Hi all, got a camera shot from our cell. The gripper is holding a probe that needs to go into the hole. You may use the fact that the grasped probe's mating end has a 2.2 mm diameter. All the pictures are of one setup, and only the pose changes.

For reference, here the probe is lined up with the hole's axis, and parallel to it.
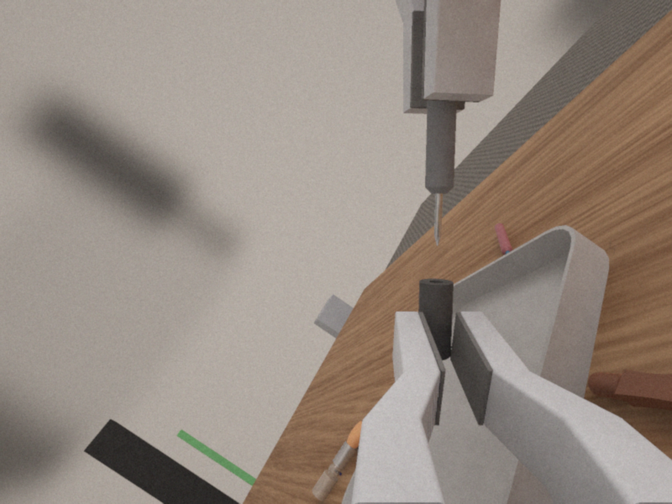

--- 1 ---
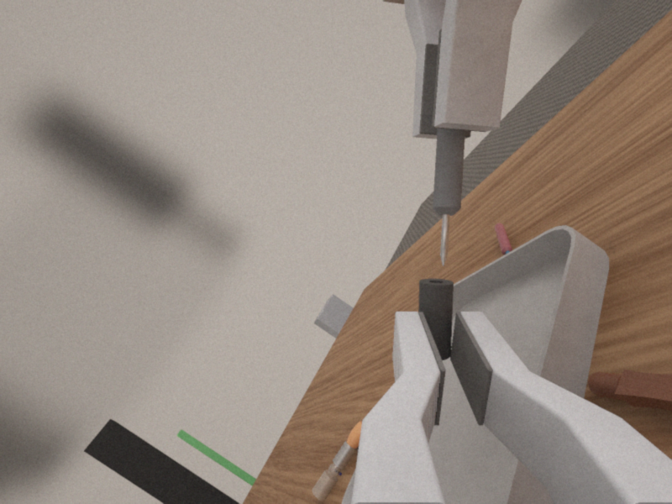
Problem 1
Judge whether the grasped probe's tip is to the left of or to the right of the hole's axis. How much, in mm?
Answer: 2.0 mm right
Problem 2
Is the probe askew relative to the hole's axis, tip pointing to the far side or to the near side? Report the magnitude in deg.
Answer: 9° to the near side
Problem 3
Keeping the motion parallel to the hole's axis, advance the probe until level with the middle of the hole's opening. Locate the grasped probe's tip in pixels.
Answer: (442, 281)
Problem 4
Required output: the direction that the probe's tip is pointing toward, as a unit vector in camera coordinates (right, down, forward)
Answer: [-0.06, 1.00, -0.01]

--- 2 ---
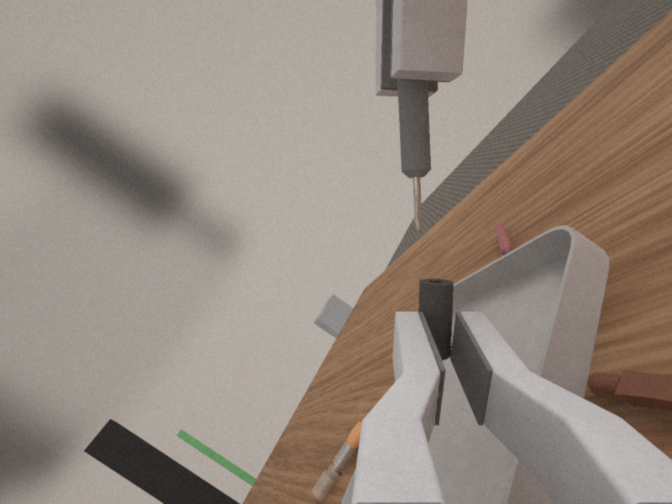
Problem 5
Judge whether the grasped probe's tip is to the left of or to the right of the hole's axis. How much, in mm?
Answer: 5.6 mm left
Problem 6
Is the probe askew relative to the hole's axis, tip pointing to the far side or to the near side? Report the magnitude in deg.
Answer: 1° to the near side
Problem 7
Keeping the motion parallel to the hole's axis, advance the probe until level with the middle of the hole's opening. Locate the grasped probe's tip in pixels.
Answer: (417, 284)
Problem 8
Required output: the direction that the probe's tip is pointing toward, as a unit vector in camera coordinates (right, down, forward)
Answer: [0.06, 0.99, 0.09]

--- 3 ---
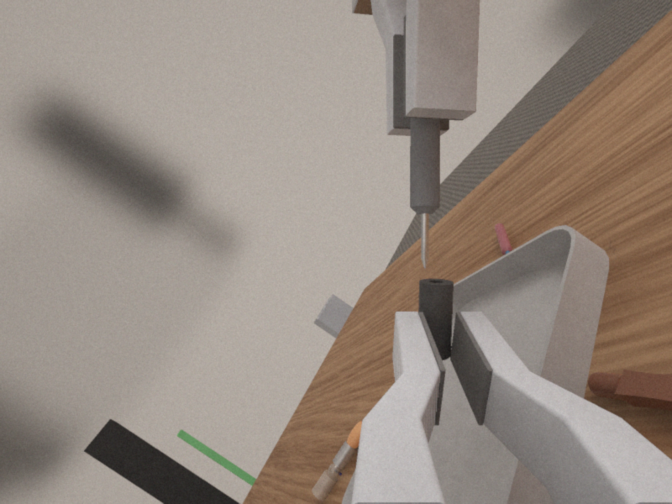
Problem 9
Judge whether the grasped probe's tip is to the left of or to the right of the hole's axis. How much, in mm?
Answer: 3.5 mm left
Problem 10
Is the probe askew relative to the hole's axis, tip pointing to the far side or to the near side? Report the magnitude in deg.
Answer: 6° to the near side
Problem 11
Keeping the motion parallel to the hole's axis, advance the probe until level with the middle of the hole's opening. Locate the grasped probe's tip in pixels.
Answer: (424, 287)
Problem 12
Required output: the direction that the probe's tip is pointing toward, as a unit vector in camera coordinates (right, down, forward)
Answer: [0.00, 1.00, 0.01]

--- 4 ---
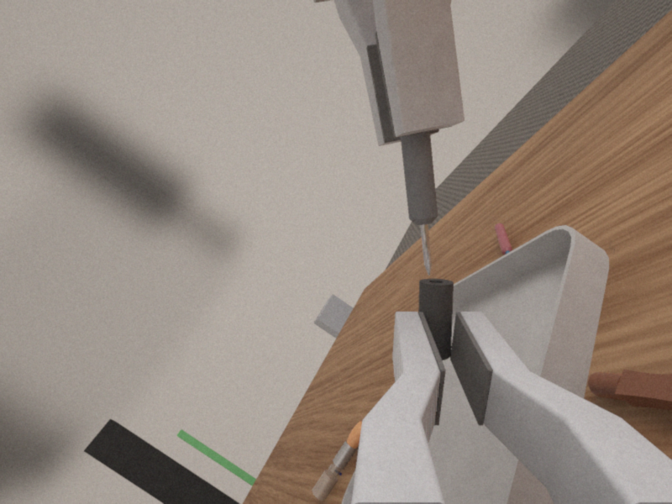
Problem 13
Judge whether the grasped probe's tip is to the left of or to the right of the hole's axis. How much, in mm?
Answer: 2.2 mm left
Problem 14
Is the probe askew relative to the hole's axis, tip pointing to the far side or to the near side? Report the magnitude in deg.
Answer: 3° to the far side
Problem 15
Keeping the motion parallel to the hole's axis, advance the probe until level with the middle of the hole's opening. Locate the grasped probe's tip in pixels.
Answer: (428, 283)
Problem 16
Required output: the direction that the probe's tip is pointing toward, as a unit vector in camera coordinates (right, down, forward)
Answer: [0.13, 0.98, 0.14]

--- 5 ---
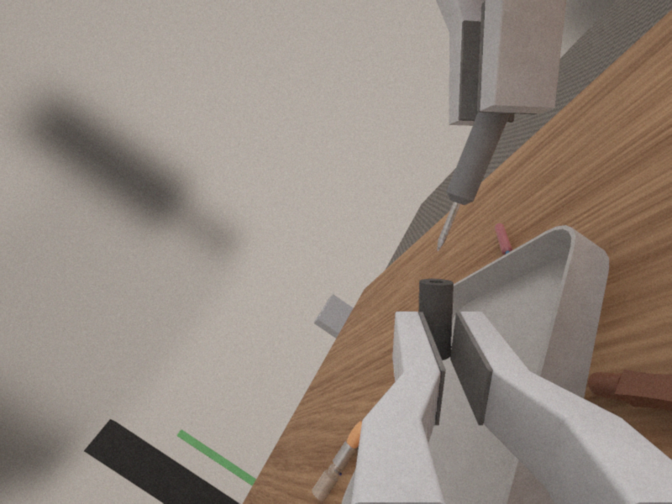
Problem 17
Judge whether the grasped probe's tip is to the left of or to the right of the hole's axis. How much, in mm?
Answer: 0.1 mm right
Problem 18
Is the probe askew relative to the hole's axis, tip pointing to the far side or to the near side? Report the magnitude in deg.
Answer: 2° to the far side
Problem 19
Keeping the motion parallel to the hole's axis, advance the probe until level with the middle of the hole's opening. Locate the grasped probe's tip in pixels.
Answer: (436, 280)
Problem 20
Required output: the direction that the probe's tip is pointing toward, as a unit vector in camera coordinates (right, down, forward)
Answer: [-0.32, 0.92, 0.24]

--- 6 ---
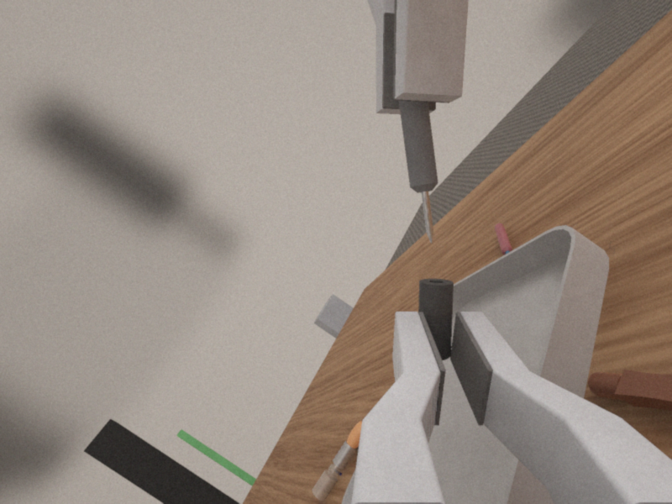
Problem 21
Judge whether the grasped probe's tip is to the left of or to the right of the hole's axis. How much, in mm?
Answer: 1.8 mm left
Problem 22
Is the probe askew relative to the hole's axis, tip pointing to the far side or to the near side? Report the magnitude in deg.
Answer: 1° to the near side
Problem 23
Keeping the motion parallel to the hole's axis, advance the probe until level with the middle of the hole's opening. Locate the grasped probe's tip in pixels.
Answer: (430, 281)
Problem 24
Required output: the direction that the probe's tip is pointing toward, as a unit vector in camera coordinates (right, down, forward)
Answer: [0.14, 0.99, 0.07]

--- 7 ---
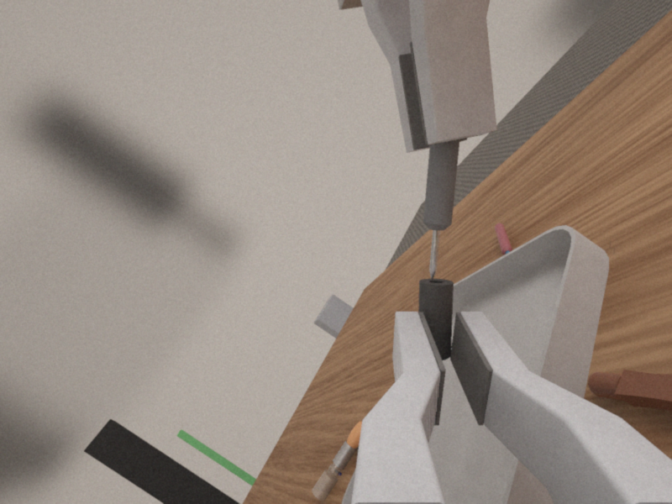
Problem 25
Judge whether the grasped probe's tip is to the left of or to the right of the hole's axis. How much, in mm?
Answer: 1.3 mm left
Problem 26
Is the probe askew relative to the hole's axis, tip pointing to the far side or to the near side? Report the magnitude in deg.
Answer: 2° to the far side
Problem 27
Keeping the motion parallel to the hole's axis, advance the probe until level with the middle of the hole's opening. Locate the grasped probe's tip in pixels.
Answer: (432, 281)
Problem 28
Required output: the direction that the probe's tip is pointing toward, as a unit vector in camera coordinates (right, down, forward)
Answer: [-0.05, 0.99, 0.16]
